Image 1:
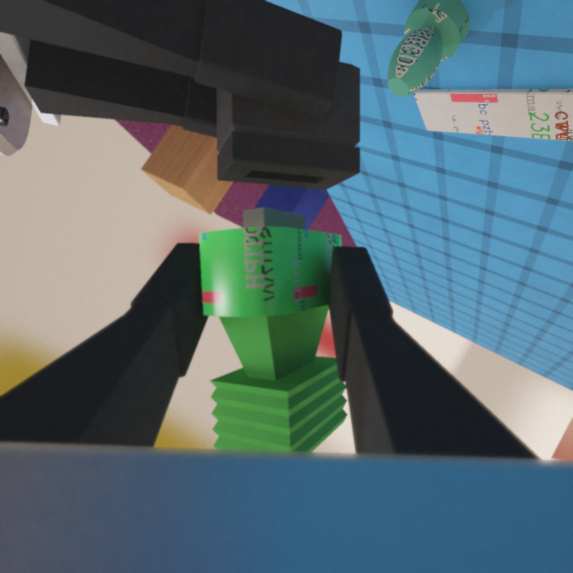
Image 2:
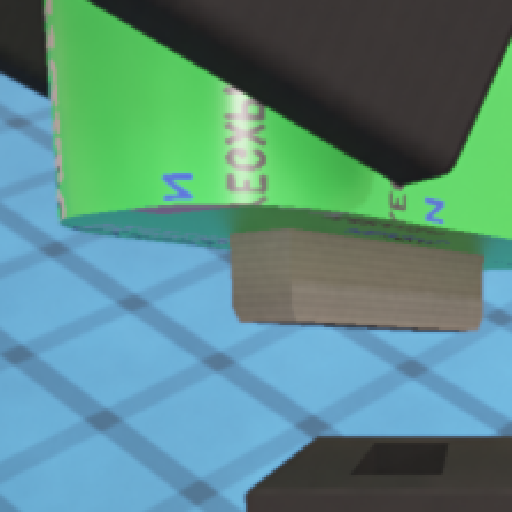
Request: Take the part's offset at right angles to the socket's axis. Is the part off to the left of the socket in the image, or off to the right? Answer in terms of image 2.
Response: It's off to the left.
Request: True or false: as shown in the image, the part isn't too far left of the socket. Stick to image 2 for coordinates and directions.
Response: False
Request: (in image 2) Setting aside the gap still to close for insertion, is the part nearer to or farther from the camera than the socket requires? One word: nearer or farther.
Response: nearer
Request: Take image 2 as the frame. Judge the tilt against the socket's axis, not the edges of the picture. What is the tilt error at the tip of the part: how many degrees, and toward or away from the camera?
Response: 3° toward the camera
